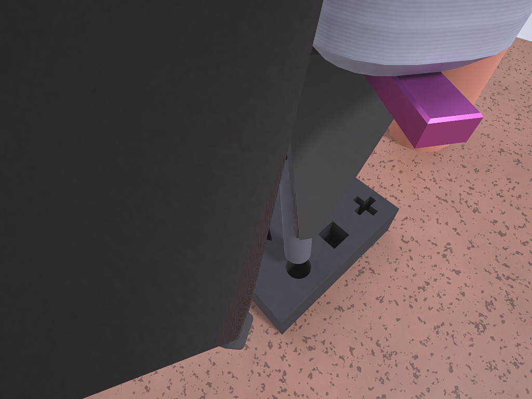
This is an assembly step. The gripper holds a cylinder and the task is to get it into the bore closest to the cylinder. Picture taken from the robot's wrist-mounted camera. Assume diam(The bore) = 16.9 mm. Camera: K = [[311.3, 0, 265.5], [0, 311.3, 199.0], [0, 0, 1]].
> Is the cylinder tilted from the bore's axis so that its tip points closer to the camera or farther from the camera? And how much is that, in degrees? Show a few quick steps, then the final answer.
If it were straight, the cylinder would be seen about 24° from end-on
It's seen about 27° from end-on
Its upper end leans 27 - 24 = 3° farther from the camera, so its tip points closer to the camera
Final answer: Closer, 3 deg
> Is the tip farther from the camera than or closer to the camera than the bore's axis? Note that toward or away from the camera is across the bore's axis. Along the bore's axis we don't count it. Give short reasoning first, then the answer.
Tip at (297, 251), bore at (298, 266)
Gap along the axis ≈ 17.6 mm
Pushed straight in, it lands at (297, 262)
Its miss has a component of 4.2 px farther from the camera
Scale that way ≈ 1.41 px/mm
Offset = 4.2 / 1.41 = 3.0 mm
Final answer: Farther
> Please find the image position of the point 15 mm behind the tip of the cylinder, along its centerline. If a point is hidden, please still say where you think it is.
(297, 240)
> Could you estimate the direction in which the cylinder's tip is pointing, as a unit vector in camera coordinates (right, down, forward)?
[0.08, 0.59, 0.80]
